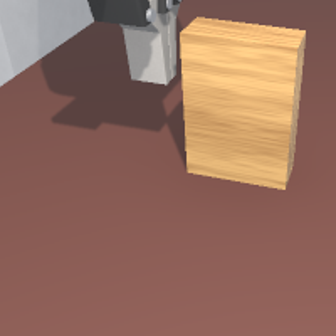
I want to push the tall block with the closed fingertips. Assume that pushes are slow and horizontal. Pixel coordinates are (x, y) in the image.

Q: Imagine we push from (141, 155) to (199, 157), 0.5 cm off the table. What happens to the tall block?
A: It slides along with almost no turn.

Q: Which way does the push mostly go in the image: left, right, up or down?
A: right
